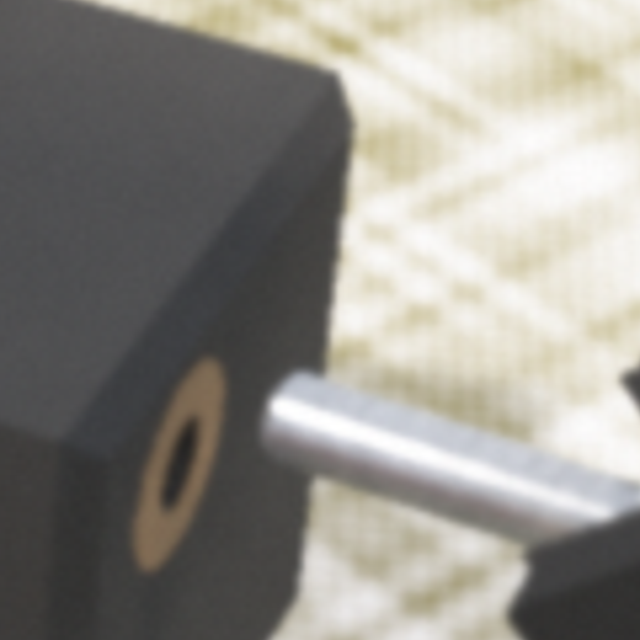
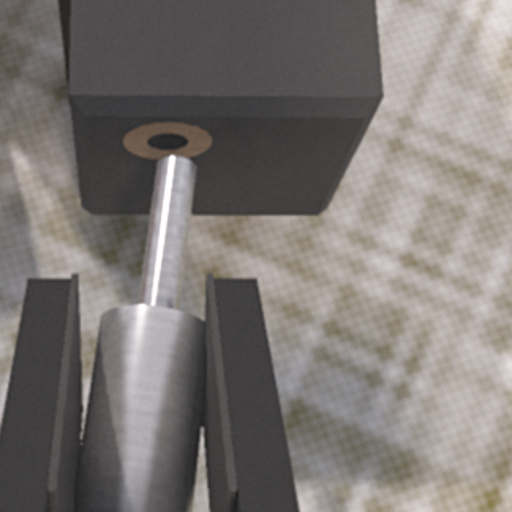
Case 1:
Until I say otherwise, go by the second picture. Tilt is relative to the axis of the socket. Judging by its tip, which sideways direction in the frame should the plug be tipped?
Left
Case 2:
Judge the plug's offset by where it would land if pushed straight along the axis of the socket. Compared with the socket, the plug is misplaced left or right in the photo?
Right
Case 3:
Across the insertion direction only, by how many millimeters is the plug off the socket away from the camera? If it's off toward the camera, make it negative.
-3.5 mm
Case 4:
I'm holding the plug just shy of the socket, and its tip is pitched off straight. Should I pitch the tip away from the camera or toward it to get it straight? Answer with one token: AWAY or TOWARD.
TOWARD
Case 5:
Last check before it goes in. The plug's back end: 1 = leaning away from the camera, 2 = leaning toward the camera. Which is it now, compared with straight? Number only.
2
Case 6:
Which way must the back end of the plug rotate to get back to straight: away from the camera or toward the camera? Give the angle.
Away from the camera, 5°
